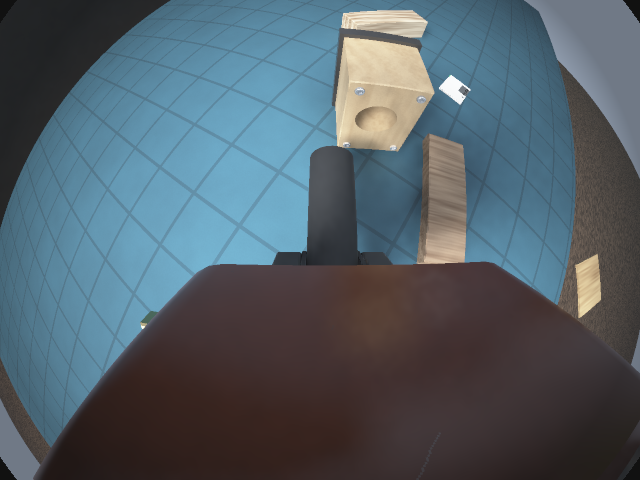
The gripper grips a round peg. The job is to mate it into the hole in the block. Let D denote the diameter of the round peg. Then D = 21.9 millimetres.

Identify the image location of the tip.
[331, 159]
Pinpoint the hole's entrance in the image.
[376, 119]
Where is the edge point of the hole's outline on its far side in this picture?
[375, 131]
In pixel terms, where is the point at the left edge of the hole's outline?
[354, 120]
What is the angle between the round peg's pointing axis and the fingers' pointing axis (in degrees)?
57
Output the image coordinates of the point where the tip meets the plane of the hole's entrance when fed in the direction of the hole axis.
[330, 122]
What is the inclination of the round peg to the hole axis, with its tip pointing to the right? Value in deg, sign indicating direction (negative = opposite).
0
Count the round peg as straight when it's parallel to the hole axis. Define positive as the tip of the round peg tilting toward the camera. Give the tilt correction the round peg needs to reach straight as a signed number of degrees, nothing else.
7
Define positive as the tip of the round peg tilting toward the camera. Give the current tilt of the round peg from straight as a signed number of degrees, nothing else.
-7
